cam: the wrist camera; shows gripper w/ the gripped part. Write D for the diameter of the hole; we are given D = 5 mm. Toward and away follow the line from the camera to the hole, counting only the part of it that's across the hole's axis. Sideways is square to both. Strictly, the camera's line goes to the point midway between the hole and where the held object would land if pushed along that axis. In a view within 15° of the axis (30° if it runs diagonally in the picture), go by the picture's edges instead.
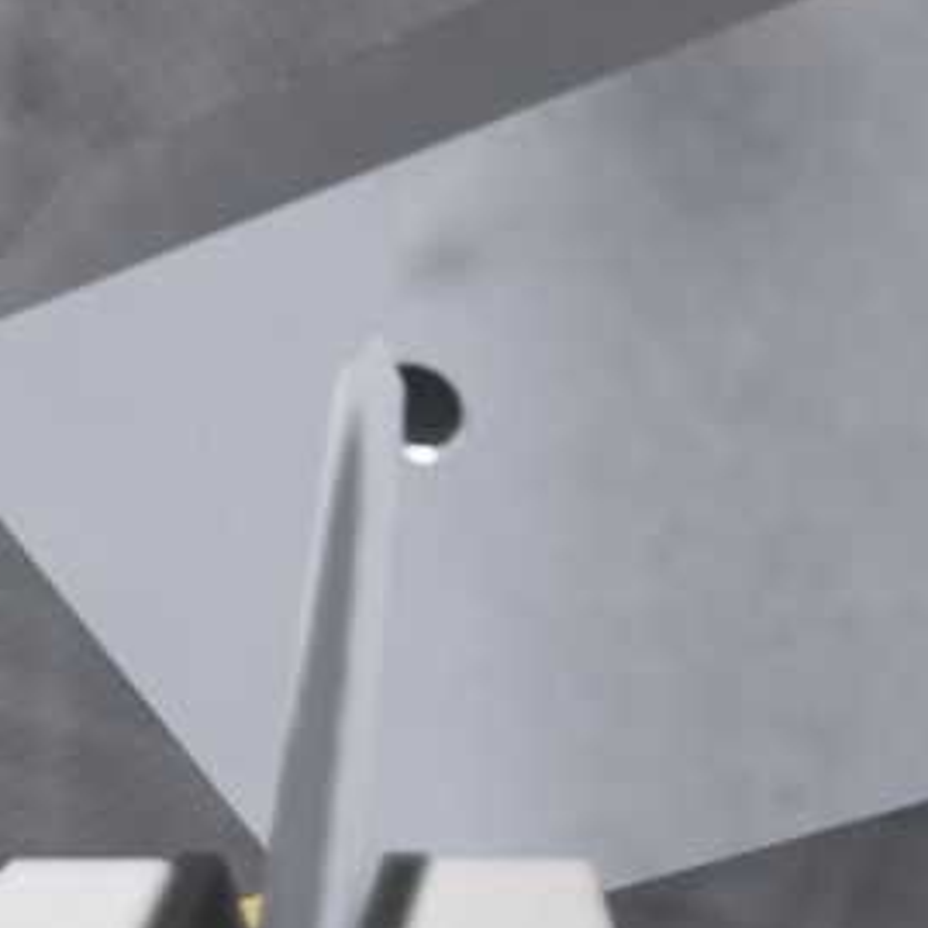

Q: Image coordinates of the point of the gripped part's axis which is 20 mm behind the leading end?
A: (350,563)
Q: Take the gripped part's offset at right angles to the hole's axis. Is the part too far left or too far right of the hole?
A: left
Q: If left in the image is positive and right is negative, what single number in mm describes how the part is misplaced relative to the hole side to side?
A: +3.2 mm
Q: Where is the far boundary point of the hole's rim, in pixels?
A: (400,446)
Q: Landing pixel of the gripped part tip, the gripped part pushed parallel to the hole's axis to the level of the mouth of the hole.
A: (393,309)
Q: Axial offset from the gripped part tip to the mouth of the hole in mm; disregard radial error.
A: 3.8 mm
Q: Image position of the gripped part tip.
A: (377,341)
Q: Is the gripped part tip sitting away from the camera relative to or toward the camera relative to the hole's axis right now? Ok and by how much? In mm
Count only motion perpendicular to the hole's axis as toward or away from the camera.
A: 4.9 mm toward
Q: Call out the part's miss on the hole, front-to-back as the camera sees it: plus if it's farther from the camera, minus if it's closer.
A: -4.9 mm
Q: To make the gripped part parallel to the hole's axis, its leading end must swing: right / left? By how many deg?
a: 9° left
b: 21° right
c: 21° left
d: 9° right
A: d
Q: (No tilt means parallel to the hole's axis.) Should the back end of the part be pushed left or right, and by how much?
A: Left, 9°
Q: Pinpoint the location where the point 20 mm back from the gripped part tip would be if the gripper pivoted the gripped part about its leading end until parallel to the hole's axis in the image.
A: (280,542)
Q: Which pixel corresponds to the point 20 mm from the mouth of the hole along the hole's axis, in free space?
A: (332,608)
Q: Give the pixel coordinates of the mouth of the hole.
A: (416,411)
